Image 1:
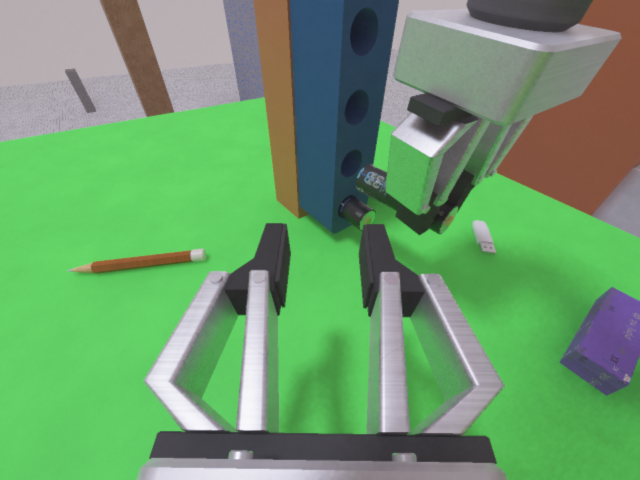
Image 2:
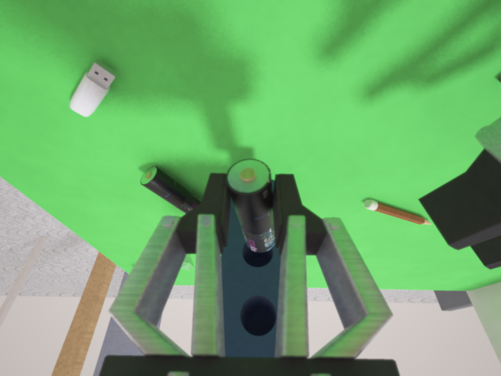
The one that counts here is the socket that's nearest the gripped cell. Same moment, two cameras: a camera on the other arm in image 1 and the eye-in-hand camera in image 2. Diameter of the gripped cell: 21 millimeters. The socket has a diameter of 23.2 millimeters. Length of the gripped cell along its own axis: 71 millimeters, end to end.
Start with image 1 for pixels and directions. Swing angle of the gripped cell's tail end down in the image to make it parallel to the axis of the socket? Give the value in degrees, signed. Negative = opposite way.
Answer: +2
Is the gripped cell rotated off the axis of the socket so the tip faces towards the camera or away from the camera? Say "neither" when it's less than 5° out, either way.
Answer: neither
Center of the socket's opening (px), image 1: [351, 163]
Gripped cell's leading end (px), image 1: [364, 177]
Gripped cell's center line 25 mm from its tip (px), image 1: [391, 191]
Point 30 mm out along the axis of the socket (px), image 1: [379, 179]
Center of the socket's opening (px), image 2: [257, 251]
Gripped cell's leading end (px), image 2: [260, 237]
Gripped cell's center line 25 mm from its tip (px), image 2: [257, 221]
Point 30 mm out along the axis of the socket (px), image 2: [256, 234]
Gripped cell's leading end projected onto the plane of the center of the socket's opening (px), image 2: [260, 247]
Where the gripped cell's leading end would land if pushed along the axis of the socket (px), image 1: [349, 168]
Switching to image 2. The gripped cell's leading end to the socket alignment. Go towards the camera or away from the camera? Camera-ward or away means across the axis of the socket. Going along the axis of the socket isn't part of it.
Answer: Towards
